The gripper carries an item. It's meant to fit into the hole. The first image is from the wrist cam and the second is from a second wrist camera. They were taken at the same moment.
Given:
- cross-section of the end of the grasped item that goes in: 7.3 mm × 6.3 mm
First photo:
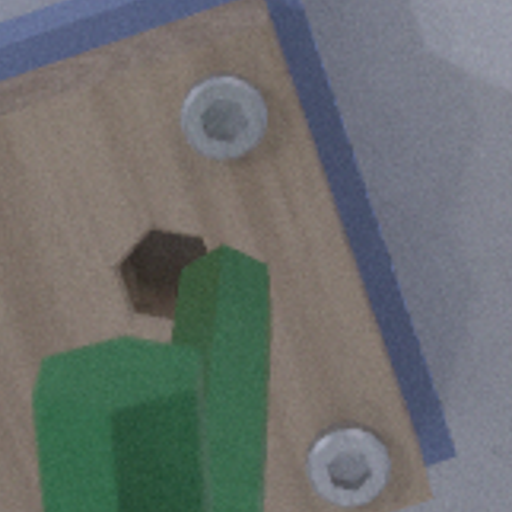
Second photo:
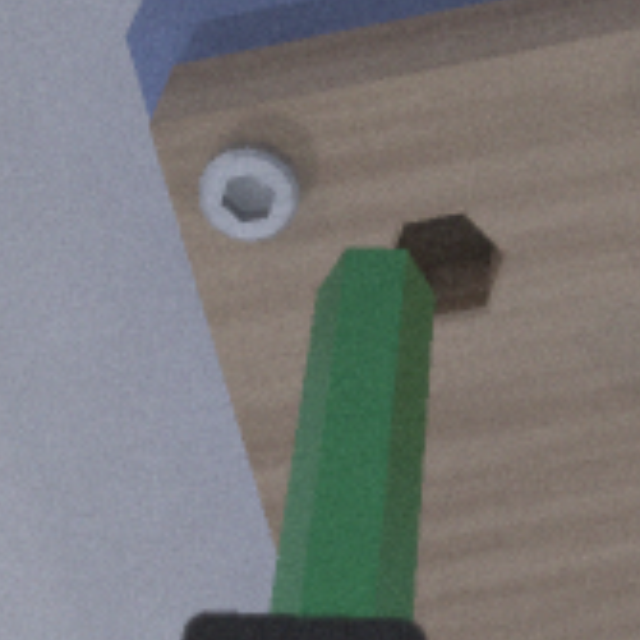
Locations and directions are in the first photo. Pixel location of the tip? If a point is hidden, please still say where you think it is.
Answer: (227, 289)

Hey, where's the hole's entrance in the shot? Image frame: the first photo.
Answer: (169, 277)

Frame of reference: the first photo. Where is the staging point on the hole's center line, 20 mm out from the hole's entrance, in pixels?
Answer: (169, 377)

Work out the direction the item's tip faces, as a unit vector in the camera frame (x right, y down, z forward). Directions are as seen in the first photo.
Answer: [0.05, -0.24, 0.97]

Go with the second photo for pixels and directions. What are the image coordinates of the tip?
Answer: (376, 289)

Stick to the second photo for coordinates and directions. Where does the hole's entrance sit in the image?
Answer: (444, 268)

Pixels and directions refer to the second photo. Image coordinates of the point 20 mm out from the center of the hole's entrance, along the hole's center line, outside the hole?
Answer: (428, 405)

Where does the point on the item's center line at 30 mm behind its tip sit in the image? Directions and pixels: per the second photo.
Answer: (346, 566)

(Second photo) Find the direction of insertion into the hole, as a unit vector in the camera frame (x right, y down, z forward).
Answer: [0.01, -0.44, 0.90]

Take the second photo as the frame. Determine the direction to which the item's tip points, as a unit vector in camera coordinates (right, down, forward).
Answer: [-0.01, -0.49, 0.87]

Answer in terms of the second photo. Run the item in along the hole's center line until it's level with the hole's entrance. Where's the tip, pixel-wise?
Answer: (390, 204)

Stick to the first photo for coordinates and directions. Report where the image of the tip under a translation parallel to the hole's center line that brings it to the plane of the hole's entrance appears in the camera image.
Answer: (222, 228)

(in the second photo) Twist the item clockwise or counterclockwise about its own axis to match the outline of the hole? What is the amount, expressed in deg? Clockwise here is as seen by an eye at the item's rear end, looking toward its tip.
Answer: counterclockwise, 15°

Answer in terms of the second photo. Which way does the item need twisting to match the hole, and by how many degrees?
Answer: Counterclockwise, 15°

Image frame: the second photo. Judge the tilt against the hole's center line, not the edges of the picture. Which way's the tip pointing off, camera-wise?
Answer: Toward the camera.

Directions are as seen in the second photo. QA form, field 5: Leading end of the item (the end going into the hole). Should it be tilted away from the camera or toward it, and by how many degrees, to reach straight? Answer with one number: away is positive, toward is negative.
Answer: 4°

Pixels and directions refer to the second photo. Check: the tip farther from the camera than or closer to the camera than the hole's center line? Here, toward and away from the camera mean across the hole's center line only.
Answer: closer

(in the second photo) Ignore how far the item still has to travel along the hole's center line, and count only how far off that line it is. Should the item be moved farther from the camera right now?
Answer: Yes
